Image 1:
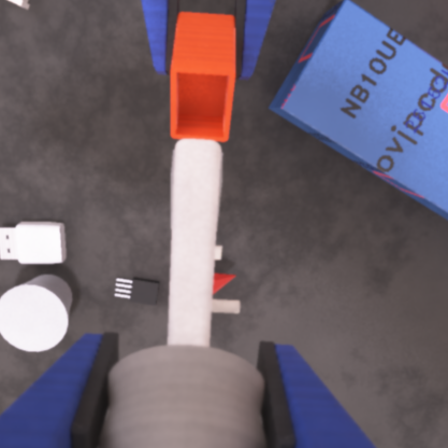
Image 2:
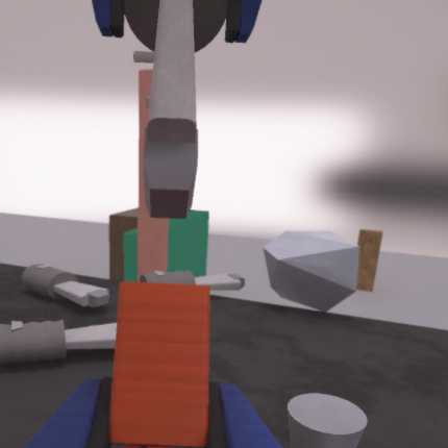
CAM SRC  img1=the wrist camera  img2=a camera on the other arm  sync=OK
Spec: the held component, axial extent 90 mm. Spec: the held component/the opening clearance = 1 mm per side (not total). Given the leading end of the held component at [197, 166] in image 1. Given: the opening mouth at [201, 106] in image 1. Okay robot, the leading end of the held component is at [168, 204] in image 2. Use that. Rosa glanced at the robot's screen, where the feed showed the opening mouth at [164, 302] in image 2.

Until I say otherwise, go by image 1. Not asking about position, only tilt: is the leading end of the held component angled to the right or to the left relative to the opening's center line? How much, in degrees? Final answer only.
1° left

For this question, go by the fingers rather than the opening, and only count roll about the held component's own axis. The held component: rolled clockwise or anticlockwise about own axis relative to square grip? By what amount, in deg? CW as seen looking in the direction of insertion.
0°

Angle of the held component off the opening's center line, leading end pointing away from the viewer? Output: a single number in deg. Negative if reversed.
0

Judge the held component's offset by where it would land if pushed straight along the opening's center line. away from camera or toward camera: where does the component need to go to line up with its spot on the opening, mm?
toward camera, 0.8 mm

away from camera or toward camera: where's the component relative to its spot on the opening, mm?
away from camera, 0.8 mm
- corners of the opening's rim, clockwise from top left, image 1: [176, 72], [229, 75], [223, 137], [175, 134]
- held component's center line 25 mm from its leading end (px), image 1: [192, 261]
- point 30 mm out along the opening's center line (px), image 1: [195, 200]
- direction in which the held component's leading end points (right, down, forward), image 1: [0.03, -0.80, 0.60]
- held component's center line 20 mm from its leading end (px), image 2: [172, 114]
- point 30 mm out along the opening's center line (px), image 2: [170, 152]
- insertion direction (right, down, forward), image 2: [-0.04, 0.96, -0.29]
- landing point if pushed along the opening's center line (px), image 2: [164, 303]
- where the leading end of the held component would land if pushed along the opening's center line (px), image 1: [200, 109]

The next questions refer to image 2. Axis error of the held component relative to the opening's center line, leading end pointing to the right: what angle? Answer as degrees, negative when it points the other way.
1
